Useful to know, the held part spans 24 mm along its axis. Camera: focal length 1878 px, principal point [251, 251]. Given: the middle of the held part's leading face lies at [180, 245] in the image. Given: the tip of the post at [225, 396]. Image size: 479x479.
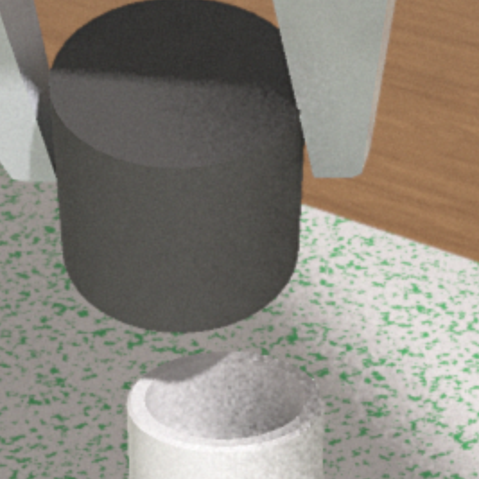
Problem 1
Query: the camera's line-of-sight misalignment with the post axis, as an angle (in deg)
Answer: 60 degrees
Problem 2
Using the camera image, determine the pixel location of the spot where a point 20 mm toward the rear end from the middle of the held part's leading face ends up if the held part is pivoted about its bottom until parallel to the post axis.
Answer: [177, 71]
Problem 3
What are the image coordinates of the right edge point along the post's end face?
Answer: [319, 395]
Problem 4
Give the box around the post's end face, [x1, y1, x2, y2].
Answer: [131, 351, 319, 446]
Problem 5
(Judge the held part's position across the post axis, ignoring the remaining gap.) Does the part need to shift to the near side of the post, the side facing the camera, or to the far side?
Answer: near
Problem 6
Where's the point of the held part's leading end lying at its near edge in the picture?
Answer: [181, 335]
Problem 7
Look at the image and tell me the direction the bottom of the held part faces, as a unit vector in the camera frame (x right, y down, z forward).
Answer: [-0.02, 0.69, 0.72]
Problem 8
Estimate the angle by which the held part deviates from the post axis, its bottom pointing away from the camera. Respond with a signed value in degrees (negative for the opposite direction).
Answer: +21
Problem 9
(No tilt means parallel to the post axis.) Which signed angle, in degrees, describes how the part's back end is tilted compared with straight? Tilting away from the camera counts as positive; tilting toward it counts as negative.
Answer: -21°
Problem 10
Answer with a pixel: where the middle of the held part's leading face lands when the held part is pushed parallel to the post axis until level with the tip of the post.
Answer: [183, 376]
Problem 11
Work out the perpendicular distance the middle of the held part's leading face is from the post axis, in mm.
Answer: 6.5 mm
